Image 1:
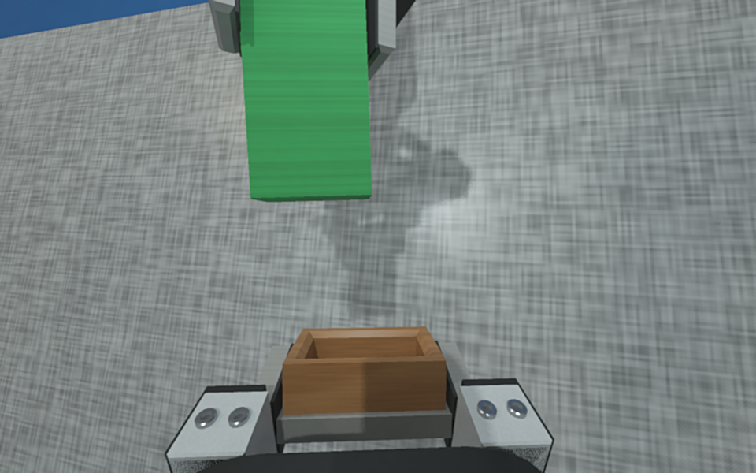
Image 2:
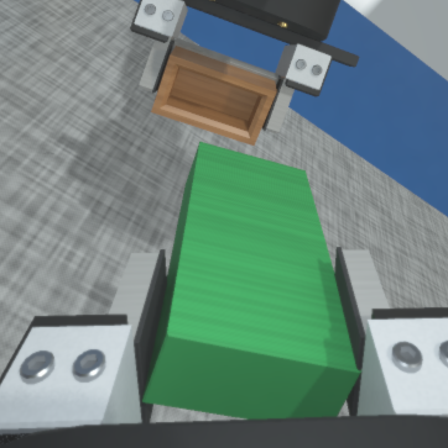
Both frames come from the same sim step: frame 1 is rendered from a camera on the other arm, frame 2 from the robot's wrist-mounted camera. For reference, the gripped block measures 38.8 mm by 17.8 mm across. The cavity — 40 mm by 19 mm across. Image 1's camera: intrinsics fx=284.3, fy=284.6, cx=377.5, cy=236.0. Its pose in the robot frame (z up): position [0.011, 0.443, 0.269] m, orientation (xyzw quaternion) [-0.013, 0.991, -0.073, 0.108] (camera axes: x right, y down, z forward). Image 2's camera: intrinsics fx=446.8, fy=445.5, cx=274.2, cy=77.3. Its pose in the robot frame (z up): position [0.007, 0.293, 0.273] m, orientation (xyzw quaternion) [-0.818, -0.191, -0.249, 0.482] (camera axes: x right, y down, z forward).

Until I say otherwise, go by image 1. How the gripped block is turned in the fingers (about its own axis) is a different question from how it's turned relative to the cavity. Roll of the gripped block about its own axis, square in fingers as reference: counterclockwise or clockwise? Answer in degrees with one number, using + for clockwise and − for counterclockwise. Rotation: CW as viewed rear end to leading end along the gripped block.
18
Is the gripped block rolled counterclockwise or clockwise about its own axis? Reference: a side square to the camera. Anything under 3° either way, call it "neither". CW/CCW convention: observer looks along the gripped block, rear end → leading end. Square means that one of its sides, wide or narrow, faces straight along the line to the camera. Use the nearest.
clockwise
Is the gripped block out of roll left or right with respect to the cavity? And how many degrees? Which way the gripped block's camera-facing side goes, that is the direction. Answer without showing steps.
2° right
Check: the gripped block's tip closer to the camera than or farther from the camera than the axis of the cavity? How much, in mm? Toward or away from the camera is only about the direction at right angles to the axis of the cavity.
3.9 mm farther
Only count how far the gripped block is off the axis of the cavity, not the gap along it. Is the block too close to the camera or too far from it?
Too far
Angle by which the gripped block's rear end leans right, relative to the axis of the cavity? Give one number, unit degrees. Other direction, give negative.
-2
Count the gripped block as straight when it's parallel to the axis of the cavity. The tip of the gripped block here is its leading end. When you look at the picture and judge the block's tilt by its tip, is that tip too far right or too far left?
The tip is too far right.
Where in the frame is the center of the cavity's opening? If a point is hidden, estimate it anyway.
(365, 342)
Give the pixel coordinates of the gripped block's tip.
(316, 199)
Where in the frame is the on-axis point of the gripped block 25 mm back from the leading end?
(312, 127)
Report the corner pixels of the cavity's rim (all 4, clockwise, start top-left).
(313, 333), (416, 331), (426, 353), (302, 356)
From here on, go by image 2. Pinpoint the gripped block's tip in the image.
(245, 177)
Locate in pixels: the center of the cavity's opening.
(213, 102)
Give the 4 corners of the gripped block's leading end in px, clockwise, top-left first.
(200, 142), (303, 170), (287, 209), (186, 183)
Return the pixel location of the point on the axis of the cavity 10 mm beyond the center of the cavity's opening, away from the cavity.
(211, 110)
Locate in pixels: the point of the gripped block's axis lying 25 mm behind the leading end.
(247, 220)
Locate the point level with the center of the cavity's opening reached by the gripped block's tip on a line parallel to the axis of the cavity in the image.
(247, 118)
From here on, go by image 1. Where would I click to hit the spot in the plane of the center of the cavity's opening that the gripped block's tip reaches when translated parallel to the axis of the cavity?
(317, 340)
